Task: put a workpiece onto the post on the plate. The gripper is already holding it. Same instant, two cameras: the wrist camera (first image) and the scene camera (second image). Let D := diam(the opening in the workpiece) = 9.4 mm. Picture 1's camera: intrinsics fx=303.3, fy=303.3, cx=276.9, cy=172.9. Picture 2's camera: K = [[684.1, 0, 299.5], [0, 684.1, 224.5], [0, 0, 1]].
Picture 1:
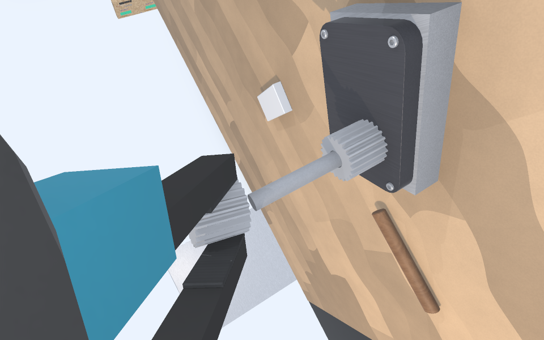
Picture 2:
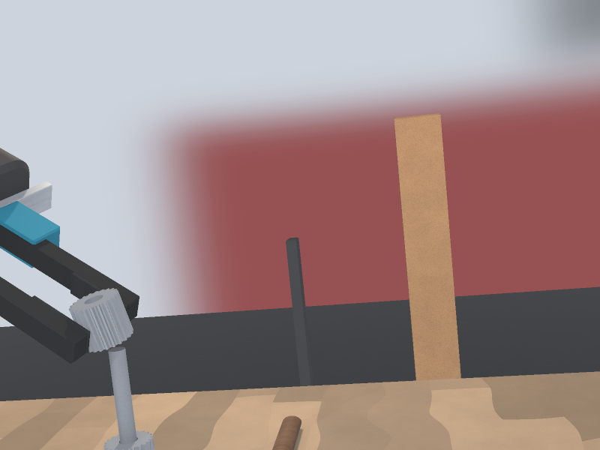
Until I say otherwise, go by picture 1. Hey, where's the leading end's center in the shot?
(239, 204)

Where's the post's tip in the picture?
(252, 202)

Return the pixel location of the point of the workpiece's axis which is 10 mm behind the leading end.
(217, 210)

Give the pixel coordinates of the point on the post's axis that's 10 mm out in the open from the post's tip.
(232, 213)

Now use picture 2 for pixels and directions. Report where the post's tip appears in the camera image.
(116, 349)

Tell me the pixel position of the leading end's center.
(109, 339)

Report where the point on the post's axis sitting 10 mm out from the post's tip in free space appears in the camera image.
(114, 329)

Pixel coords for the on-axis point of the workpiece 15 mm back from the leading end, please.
(99, 313)

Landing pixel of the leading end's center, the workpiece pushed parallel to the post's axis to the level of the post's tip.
(111, 350)

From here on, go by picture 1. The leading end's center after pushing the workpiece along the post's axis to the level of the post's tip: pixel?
(251, 198)

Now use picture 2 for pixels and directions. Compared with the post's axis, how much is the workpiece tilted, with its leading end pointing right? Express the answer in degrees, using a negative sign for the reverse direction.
13

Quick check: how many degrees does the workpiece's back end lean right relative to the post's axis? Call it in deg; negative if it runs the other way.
-13

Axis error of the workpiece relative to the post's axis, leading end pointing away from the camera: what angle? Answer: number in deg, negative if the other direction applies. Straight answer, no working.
7

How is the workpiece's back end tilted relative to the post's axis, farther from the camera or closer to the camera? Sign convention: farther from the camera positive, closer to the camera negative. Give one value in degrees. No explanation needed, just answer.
-7

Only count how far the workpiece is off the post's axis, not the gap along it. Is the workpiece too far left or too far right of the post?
left

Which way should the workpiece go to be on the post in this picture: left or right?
right

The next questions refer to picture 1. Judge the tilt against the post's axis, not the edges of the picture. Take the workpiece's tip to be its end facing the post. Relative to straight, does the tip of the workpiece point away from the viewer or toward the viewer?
away
